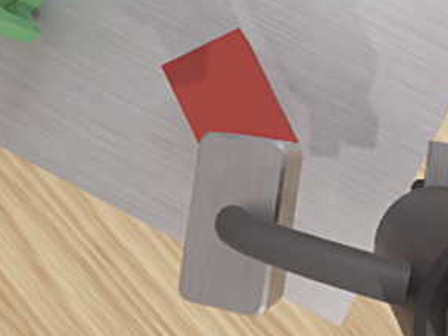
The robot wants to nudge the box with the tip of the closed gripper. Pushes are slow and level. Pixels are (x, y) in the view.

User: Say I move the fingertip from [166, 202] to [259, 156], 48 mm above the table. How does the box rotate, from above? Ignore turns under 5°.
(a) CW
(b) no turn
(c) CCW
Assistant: c
